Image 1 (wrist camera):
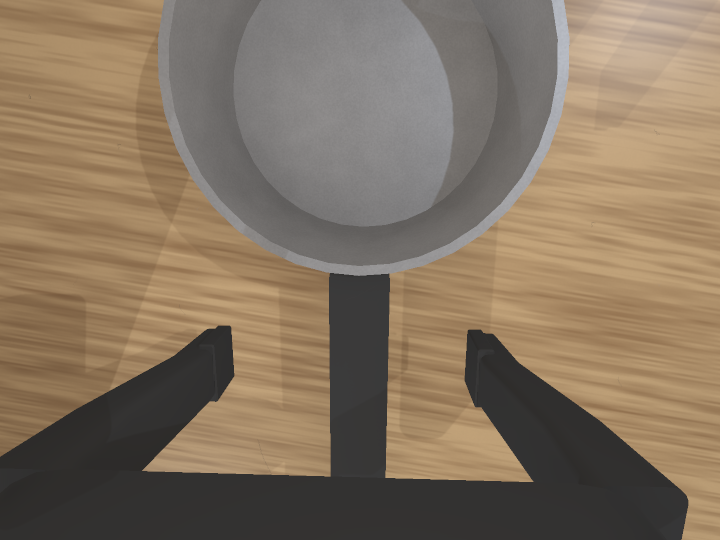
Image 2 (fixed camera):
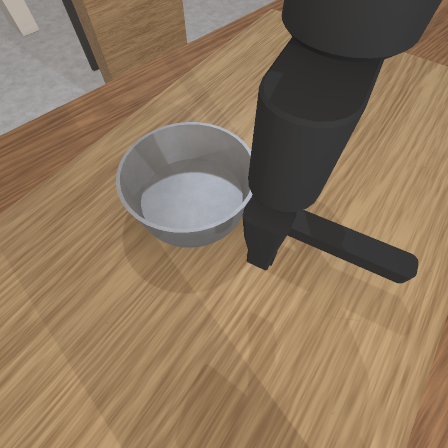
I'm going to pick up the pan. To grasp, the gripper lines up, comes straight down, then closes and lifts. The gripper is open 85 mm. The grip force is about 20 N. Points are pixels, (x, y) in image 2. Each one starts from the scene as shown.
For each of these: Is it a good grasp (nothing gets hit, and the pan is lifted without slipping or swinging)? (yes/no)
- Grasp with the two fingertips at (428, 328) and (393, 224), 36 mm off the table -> no
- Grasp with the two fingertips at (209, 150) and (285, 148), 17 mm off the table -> no
